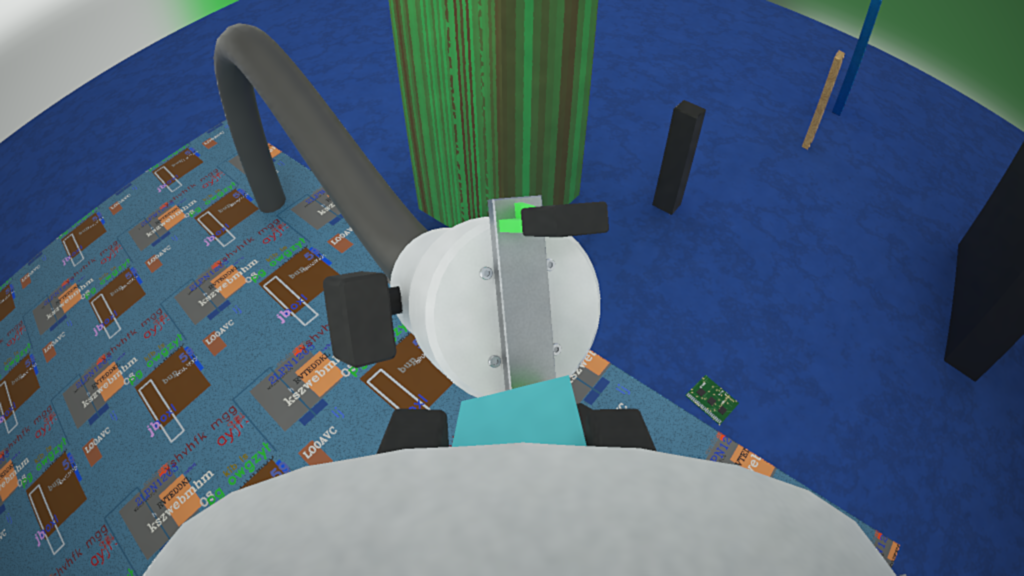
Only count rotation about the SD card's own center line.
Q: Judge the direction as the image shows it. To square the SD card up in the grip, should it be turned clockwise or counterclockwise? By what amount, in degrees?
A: clockwise, 15 deg
